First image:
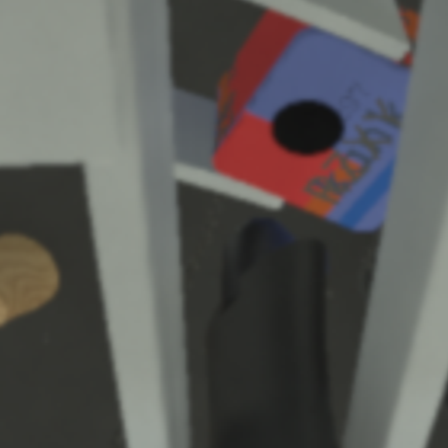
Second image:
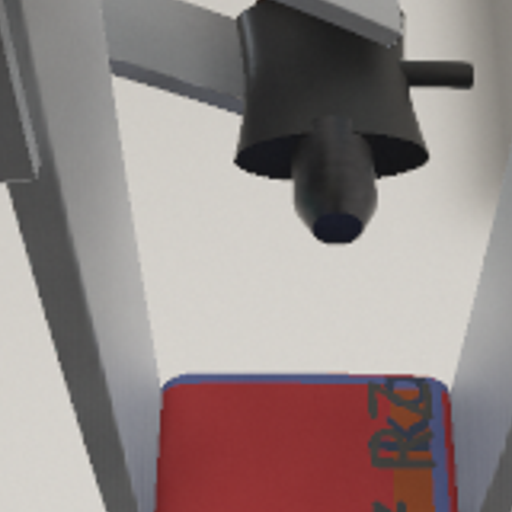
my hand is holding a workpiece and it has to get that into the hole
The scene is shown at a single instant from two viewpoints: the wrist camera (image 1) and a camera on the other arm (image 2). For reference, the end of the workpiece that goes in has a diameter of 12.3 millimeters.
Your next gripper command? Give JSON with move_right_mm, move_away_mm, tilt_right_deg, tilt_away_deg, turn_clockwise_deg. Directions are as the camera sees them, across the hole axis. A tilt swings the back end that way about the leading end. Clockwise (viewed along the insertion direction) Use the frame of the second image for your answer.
{"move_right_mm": -4.3, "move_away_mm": 6.3, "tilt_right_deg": 2, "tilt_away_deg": -1, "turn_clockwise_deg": 0}
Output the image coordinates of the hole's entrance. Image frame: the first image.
(307, 128)
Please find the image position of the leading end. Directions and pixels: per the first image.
(261, 234)
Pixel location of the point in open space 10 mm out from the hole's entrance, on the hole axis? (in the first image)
(308, 164)
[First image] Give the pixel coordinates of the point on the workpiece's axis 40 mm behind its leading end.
(265, 443)
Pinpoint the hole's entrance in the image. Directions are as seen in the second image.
(310, 414)
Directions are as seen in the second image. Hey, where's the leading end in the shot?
(337, 229)
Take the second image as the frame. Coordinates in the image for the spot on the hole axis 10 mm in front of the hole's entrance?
(309, 352)
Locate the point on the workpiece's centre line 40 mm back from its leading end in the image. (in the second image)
(324, 57)
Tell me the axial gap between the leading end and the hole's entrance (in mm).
27.2 mm
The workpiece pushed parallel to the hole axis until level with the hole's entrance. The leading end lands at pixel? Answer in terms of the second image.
(342, 390)
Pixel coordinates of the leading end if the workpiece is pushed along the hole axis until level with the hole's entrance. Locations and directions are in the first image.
(263, 129)
